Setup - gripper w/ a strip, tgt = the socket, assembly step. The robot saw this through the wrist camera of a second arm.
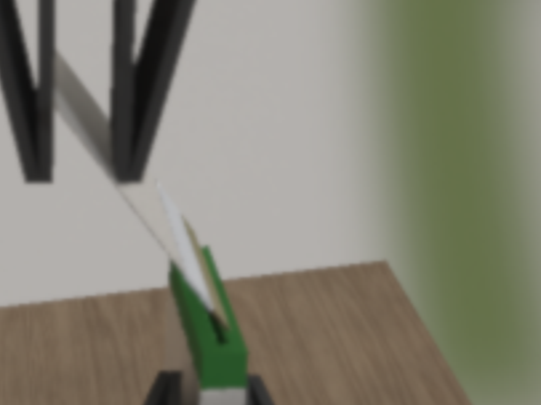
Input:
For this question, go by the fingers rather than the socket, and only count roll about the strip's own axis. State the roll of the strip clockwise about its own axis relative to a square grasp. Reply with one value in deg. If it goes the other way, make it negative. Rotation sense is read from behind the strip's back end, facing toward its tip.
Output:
-8
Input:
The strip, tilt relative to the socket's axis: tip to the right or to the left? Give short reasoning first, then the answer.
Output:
Tip at (209,278)
30 mm back along its center line: (76,103)
If it were straight, that would be at (224,45)
The difference has a component of 142.0 px to the left
At about 9.14 px/mm, that's 142.0 / 9.14 = 15.5 mm
Its back end leans asin(15.5 / 30) = 31° that way, so its tip points to the right
Answer: right
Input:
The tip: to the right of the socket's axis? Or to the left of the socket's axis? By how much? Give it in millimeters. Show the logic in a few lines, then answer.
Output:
Tip at (209,278), socket at (206,295)
Gap along the axis ≈ 3.5 mm
Pushed straight in, it lands at (208,303)
Its miss has a component of 2.7 px to the right
Scale that way ≈ 8.14 px/mm
Offset = 2.7 / 8.14 = 0.3 mm
Answer: right, 0.3 mm
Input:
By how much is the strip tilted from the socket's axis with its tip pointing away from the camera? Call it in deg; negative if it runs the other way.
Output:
15
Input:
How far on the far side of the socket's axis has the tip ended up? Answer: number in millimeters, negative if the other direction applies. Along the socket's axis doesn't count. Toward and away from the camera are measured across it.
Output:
-1.7
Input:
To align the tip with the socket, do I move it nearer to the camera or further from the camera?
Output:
further
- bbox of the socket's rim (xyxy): [188, 254, 226, 343]
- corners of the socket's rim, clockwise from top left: (188,254), (195,254), (226,342), (217,343)
